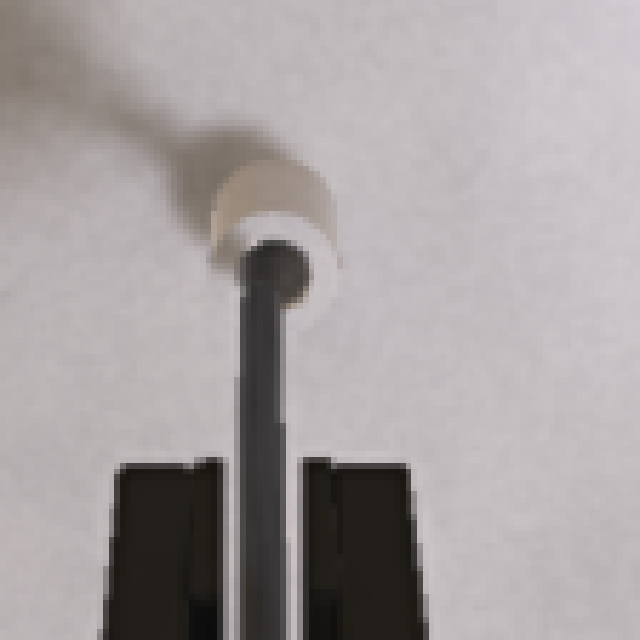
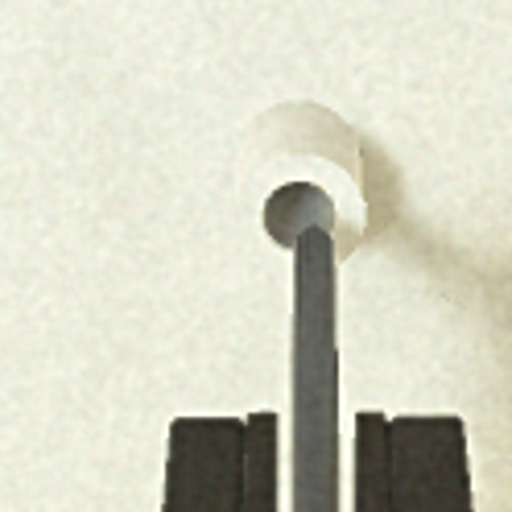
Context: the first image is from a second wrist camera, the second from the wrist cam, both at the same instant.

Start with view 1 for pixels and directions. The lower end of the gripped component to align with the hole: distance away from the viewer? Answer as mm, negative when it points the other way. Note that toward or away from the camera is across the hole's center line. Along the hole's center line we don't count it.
0.0
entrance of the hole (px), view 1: [273, 275]
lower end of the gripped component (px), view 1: [260, 285]
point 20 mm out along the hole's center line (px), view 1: [271, 398]
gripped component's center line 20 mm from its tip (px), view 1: [261, 410]
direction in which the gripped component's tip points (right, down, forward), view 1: [0.03, -0.46, 0.89]
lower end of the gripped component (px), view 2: [313, 227]
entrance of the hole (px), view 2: [299, 217]
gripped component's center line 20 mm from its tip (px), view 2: [314, 351]
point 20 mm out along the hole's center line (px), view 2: [303, 338]
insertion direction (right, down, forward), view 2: [0.02, -0.46, 0.89]
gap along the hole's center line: 1.8 mm
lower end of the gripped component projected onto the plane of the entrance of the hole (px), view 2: [313, 217]
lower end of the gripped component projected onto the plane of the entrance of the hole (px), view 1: [260, 275]

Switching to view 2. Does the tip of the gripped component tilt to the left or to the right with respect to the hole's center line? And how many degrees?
1° right
